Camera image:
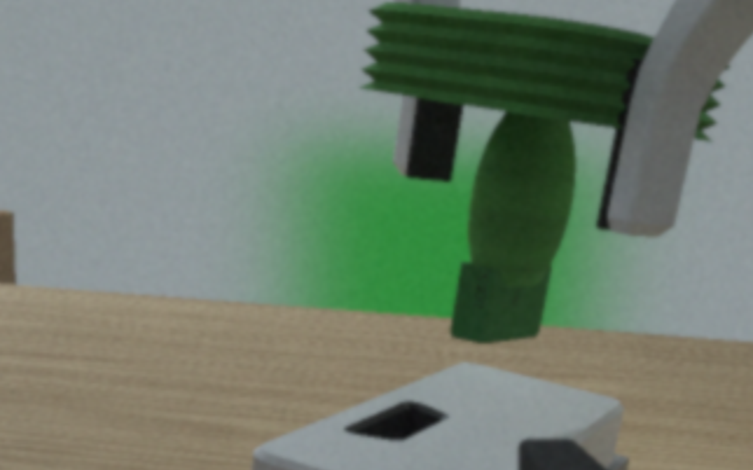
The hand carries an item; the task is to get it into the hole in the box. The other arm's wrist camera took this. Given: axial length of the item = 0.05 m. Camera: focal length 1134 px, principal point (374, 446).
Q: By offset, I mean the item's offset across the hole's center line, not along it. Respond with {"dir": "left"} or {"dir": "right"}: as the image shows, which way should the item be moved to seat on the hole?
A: {"dir": "left"}
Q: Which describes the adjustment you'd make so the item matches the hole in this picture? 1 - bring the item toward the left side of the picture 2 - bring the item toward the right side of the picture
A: 1
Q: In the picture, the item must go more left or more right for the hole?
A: More left
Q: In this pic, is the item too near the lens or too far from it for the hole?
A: Too far
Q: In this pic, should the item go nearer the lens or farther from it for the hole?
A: Nearer
